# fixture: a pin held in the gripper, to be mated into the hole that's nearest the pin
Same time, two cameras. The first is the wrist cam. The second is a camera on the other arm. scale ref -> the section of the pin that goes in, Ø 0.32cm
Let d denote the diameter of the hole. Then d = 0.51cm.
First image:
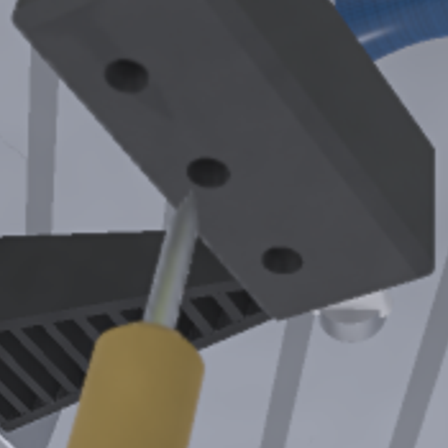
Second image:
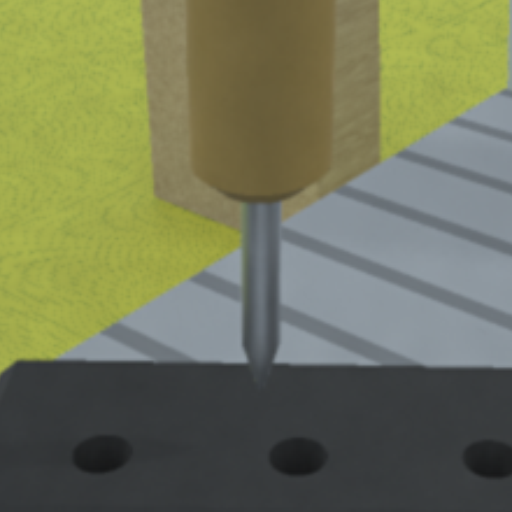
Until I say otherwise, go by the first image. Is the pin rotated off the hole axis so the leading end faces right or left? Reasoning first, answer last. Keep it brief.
Leading end at [192, 191]
30 mm back along its center line: [133, 425]
If it were straight, that would be at [152, 421]
The difference has a component of 18.5 px left
At about 10.51 px/mm, that's 18.5 / 10.51 = 1.8 mm
Its tail end leans asin(1.8 / 30) = 3° that way, so its leading end points right
Answer: Right
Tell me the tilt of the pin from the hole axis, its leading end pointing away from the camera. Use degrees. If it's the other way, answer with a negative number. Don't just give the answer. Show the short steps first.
If it were straight, the pin would be seen about 47° from end-on
It's seen about 50° from end-on
Its tail end leans 50 - 47 = 3° farther from the camera, so its leading end points closer to the camera
Answer: -3
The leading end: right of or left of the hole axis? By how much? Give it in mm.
1.4 mm left
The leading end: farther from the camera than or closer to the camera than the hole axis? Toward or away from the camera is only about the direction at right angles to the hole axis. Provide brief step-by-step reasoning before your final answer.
The first image: leading end at [192, 191], hole at [208, 173]
The second image: leading end at [260, 388], hole at [298, 456]
Let g be the gap along the axis, d the offset away from the first image's camera, and s the offset to the right in the first image
s ≈ -1.4 mm
In the first image it looks 2.3 mm out along the axis: 0.72 g + 0.69 d = 2.3
In the second image it looks 5.5 mm out along the axis: 0.79 g - 0.41 d + 0.46 s = 5.5
Solving: g = 6.2 mm, d = -3.1 mm
Answer: Closer
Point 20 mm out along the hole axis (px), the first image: [185, 310]
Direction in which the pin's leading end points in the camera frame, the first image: [0.19, -0.68, 0.71]
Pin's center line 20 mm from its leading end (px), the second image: [261, 184]
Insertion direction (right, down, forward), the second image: [-0.05, 0.95, 0.32]
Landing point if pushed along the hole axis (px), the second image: [260, 449]
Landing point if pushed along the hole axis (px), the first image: [199, 152]
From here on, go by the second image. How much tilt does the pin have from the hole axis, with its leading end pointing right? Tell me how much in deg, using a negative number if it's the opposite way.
0
